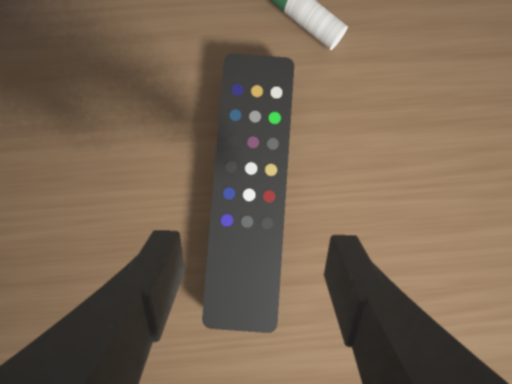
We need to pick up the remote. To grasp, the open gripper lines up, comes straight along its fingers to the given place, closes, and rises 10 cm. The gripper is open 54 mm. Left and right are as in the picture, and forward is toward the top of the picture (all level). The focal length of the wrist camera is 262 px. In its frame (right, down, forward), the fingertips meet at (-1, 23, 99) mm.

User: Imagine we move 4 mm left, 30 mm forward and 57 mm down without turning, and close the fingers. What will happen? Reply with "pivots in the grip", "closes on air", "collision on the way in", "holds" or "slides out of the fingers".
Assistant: holds

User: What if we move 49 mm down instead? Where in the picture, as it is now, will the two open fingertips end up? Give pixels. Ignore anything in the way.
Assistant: (207, 238) and (302, 240)

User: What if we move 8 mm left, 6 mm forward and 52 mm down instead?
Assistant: (195, 227) and (288, 230)

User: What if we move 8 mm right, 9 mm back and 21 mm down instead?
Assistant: (213, 263) and (332, 266)

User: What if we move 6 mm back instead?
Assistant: (182, 269) and (326, 273)

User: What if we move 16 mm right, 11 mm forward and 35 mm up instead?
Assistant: (209, 230) and (430, 236)

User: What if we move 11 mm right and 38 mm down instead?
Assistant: (223, 240) and (327, 243)

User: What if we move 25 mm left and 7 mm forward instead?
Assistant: (116, 232) and (259, 236)
